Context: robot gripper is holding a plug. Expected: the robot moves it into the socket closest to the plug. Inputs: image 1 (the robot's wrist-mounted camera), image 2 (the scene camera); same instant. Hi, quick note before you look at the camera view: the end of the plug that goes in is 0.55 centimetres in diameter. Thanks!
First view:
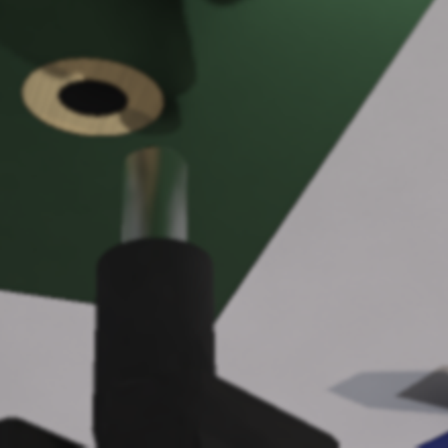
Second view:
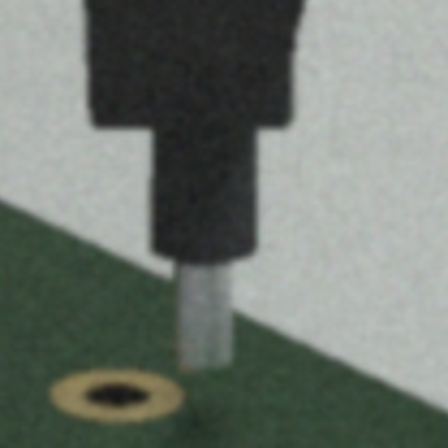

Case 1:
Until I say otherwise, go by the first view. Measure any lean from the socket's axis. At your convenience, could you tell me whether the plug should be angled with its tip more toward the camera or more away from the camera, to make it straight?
Toward
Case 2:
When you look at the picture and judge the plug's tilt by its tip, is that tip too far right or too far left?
The tip is too far left.
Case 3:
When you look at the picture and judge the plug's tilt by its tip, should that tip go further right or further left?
The tip should go further right.
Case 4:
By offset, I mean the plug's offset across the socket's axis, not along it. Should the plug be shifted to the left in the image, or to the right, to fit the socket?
It should be shifted to the left.
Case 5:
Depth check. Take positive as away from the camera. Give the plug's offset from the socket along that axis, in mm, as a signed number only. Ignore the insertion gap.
+5
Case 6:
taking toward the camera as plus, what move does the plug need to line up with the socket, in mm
+5 mm
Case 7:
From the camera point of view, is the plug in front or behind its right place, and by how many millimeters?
Behind, 5 mm
